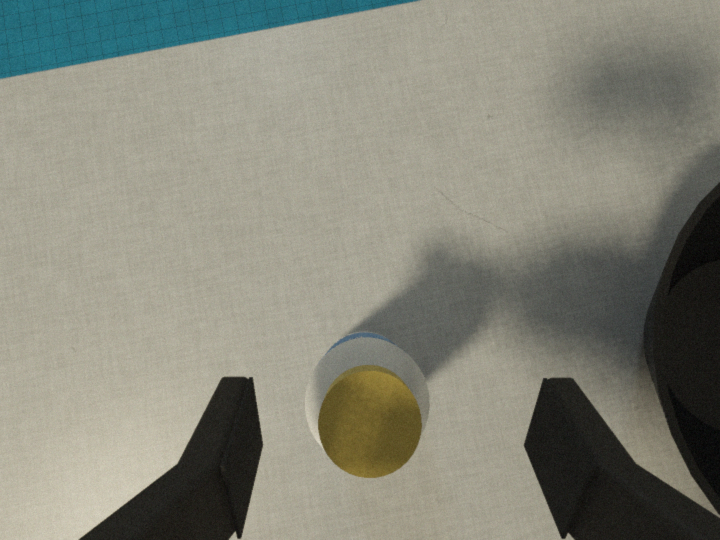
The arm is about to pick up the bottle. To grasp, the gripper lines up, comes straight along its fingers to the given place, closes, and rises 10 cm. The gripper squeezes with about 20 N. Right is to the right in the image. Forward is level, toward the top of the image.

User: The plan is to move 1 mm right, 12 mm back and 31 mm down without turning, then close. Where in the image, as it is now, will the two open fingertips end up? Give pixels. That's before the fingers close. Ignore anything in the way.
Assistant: [283, 427] and [496, 427]

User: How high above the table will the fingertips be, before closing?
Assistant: 69 mm

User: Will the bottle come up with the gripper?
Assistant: Yes
